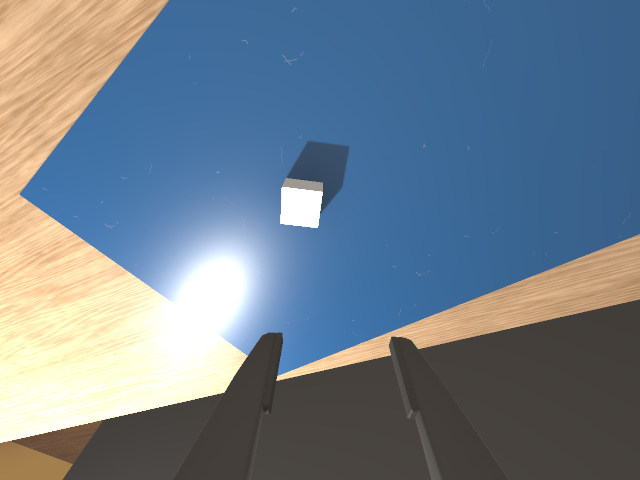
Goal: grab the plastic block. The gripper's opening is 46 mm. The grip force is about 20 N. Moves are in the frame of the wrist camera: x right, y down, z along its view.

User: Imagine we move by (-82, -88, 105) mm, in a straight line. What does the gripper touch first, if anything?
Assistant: Nothing
